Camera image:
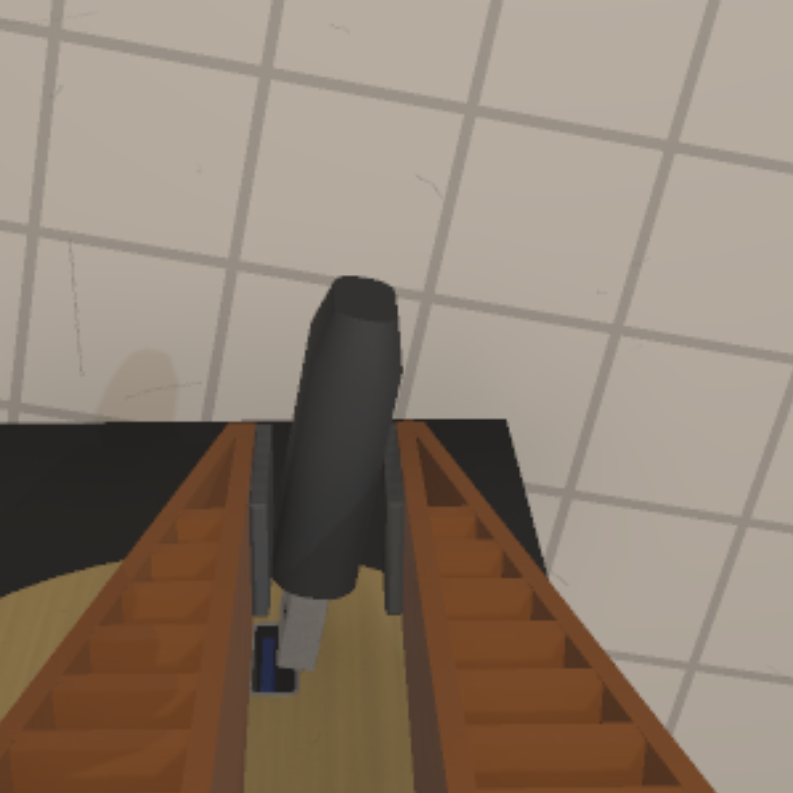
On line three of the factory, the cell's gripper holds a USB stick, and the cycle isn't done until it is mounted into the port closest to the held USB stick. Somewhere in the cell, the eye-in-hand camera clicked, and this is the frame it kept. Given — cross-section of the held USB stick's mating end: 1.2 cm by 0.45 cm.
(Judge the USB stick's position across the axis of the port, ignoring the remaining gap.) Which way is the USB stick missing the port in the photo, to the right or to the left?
It's missing it to the right.

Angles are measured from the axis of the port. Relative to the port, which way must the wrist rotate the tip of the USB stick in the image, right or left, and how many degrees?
Right, 10 degrees

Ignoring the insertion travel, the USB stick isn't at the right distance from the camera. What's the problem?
It's too far from the camera.

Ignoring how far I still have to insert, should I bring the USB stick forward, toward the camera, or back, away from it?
I should bring it forward.

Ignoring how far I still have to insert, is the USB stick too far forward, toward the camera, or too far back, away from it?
It's too far back.
